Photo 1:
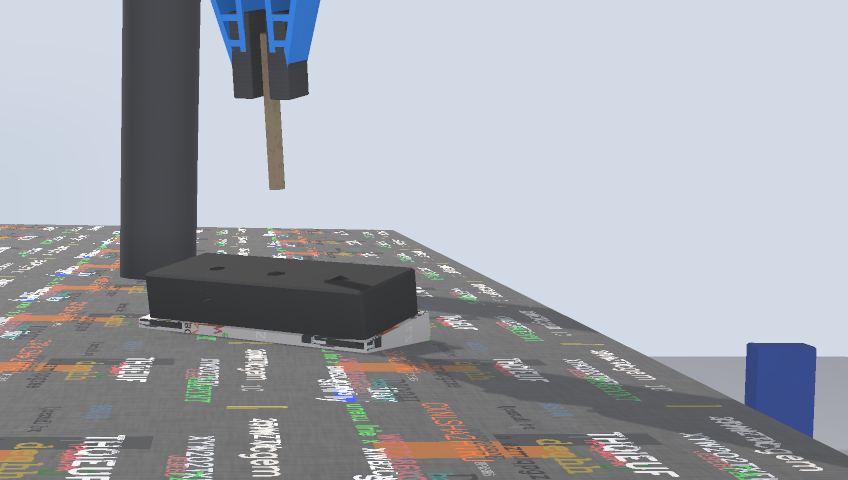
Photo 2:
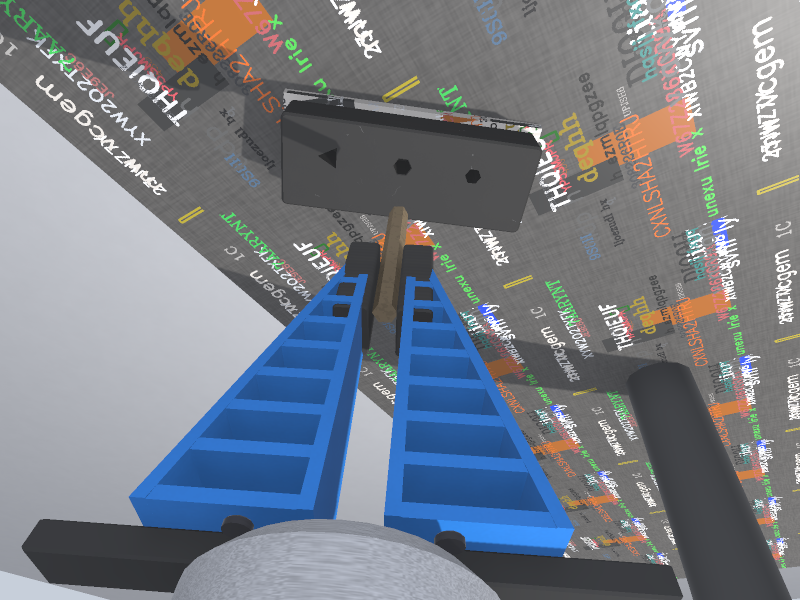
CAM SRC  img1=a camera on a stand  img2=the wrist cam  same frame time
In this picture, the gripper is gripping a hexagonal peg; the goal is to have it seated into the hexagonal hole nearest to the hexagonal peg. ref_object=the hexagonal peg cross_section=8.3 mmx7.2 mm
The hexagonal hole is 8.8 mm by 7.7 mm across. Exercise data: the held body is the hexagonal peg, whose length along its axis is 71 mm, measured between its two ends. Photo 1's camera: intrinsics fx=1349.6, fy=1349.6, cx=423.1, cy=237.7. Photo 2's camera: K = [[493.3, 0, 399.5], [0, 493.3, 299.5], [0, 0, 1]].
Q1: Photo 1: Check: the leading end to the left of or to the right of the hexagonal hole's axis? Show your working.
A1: Leading end at [277, 188], hexagonal hole at [276, 273]
Gap along the axis ≈ 38.9 mm
Pushed straight in, it lands at [284, 270]
Its miss has a component of 8.2 px right
Scale that way ≈ 2.17 px/mm
Offset = 8.2 / 2.17 = 3.8 mm
Answer: Right

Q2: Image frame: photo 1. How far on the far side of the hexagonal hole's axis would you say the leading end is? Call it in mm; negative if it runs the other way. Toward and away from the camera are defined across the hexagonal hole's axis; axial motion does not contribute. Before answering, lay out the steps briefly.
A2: Photo 1: leading end at [277, 188], hexagonal hole at [276, 273]
Photo 2: leading end at [398, 214], hexagonal hole at [402, 167]
Let g be the gap along the axis, d the offset away from photo 1's camera, and s the offset to the right in photo 1
s ≈ 3.8 mm
In photo 1 it looks 38.9 mm out along the axis: 0.97 g + 0.23 d = 38.9
In photo 2 it looks 19.7 mm out along the axis: 0.37 g + 0.79 d + 0.49 s = 19.7
Solving: g = 39.1 mm, d = 4.3 mm
Answer: 4.3

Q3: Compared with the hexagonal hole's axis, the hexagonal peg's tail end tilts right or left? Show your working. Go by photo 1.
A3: Leading end at [277, 188]
30 mm back along its center line: [273, 123]
If it were straight, that would be at [271, 123]
The difference has a component of 1.9 px right
At about 2.21 px/mm, that's 1.9 / 2.21 = 0.9 mm
Its tail end leans asin(0.9 / 30) = 2° that way, so its leading end points left
Answer: Right

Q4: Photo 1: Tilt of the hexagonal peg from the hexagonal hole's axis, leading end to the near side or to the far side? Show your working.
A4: If it were straight, the hexagonal peg would be seen about 81° from end-on
It's seen about 79° from end-on
Its tail end leans 81 - 79 = 2° to the near side, so its leading end points to the far side
Answer: Far side

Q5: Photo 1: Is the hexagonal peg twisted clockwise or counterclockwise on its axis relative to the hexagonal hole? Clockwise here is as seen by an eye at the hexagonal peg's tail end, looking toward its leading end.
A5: Counterclockwise

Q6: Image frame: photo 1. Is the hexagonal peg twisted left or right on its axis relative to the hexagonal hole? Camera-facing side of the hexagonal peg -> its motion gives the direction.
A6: Right
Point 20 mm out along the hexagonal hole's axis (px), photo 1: [272, 231]
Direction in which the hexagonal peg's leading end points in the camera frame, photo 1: [0.03, 0.97, 0.24]
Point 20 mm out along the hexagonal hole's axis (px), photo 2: [401, 183]
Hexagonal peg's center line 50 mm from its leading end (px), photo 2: [389, 277]
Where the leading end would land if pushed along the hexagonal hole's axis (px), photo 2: [400, 178]

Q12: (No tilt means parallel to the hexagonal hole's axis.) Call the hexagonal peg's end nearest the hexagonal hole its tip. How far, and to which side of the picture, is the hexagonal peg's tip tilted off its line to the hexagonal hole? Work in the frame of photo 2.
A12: 2° to the right

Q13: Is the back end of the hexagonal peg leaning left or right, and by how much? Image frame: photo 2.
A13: Left, 2°
